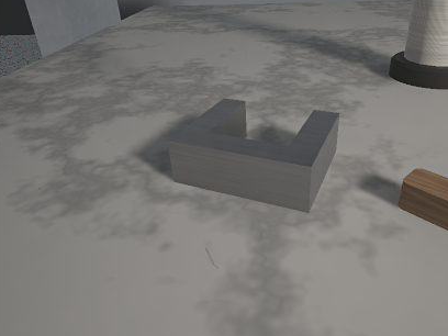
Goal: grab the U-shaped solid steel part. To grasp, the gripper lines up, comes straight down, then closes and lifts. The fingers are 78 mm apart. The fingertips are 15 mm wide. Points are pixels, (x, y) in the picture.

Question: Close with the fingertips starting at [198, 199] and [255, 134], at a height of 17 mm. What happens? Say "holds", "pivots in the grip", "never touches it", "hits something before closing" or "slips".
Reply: holds
